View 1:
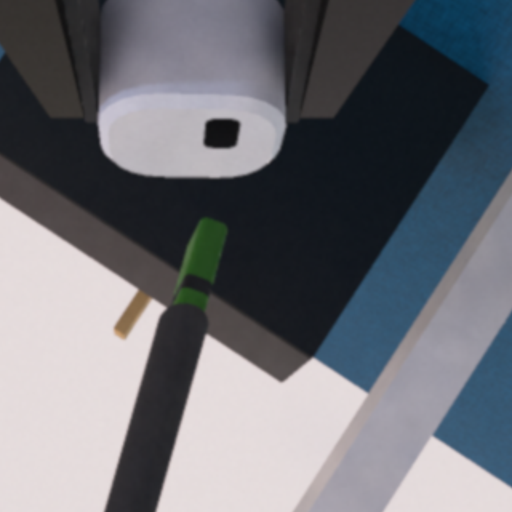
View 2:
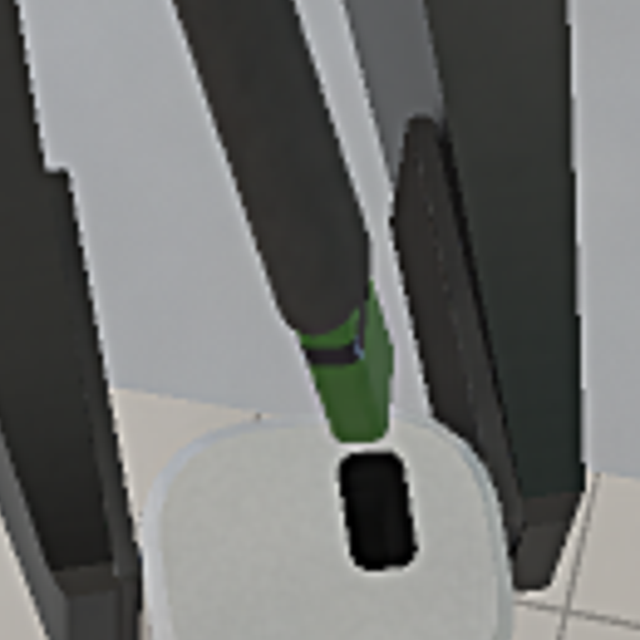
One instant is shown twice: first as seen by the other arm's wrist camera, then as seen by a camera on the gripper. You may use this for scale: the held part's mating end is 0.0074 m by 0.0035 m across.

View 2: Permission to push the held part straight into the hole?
Not yet. Swing the held part's rear end 19° to the right and 10° toward the viewer, pivoting on its tip. Turn it 12° anticlockwise, as seen from its rear end. Shift the held part 0.3 cm to the right and 0.2 cm toward the viewer. Then guide it straight in.
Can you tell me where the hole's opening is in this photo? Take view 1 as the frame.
[221, 134]
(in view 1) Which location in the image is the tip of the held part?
[207, 236]
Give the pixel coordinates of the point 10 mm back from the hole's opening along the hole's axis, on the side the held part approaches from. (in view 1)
[221, 207]
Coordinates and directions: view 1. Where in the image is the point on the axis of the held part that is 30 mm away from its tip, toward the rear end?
[148, 447]
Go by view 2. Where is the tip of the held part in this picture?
[364, 395]
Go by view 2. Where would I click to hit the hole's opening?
[377, 510]
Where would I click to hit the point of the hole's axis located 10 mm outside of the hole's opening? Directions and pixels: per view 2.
[393, 460]
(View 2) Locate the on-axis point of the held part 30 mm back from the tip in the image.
[261, 83]
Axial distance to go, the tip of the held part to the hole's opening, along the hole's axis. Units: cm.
1.5 cm
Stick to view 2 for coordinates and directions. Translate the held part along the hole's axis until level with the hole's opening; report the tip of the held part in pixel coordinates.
[342, 474]
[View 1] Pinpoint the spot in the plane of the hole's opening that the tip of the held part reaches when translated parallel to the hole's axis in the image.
[207, 123]
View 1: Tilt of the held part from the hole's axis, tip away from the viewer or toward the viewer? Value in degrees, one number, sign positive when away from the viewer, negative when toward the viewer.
17
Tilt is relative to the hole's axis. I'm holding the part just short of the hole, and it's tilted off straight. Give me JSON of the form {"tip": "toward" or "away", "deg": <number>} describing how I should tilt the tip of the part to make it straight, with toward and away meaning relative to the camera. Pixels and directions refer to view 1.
{"tip": "toward", "deg": 17}
